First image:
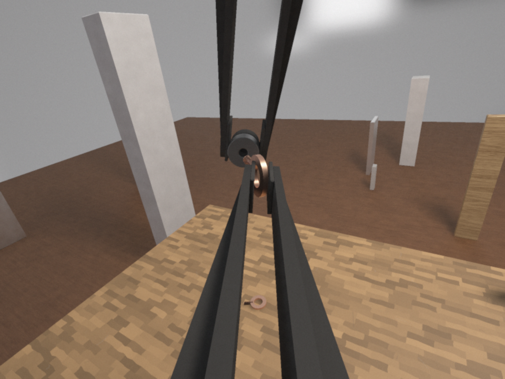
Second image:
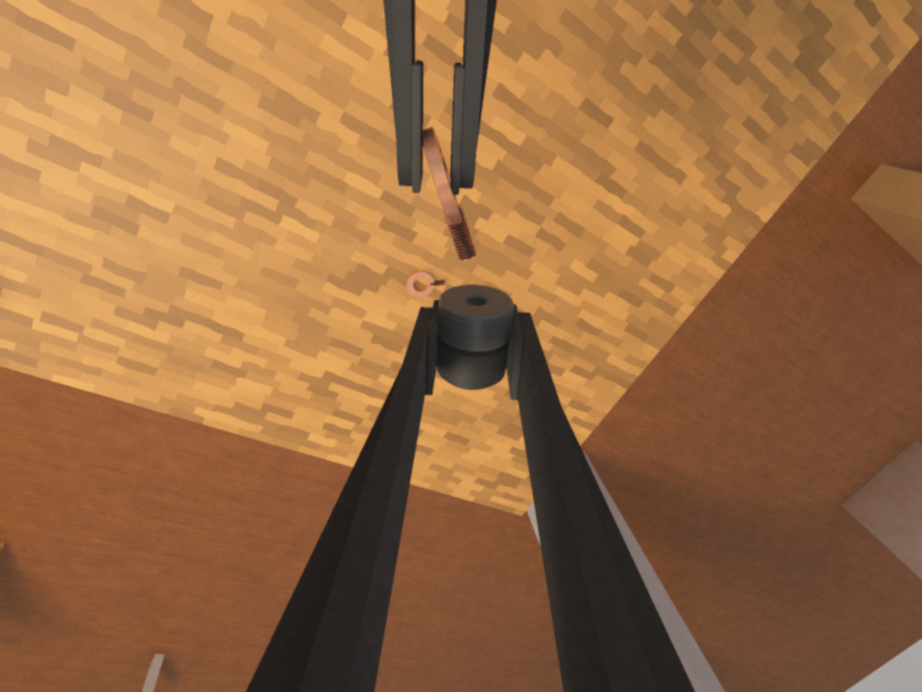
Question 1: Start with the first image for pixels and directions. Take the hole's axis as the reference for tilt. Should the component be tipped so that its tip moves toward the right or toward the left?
Its tip should move toward the right.
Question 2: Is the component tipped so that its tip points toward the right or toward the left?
Its tip points toward the left.
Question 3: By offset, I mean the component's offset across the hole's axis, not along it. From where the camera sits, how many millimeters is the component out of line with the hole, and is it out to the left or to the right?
2.9 mm, to the right
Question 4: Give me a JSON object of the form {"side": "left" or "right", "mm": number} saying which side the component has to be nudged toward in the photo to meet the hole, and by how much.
{"side": "left", "mm": 2.9}
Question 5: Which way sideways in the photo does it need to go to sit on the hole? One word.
left
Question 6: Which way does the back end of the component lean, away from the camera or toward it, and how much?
Away from the camera, 4 degrees.
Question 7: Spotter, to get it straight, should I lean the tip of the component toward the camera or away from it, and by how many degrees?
Away from the camera, 4°
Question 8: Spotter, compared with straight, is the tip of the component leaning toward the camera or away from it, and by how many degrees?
Toward the camera, 4°
